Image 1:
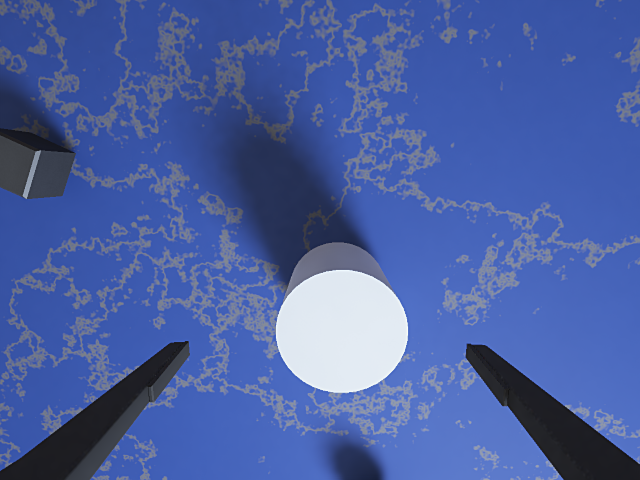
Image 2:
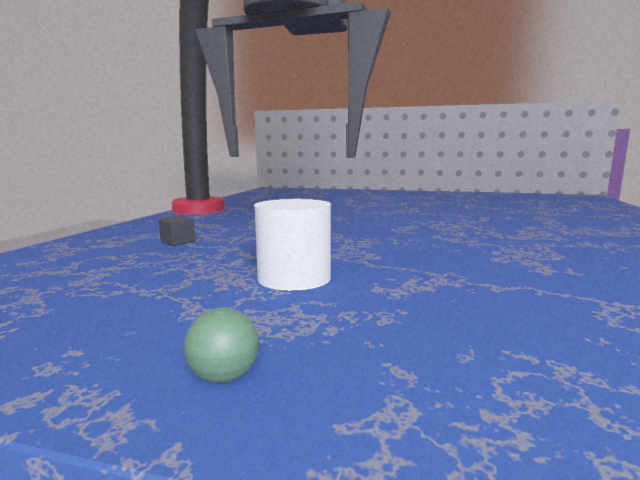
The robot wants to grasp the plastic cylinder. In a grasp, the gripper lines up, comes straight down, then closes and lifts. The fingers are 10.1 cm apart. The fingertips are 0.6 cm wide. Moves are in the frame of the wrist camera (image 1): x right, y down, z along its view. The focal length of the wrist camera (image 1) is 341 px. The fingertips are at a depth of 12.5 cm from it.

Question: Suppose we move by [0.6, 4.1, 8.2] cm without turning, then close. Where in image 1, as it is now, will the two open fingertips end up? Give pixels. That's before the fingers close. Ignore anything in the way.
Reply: [251, 372] and [418, 373]

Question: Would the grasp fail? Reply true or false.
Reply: true
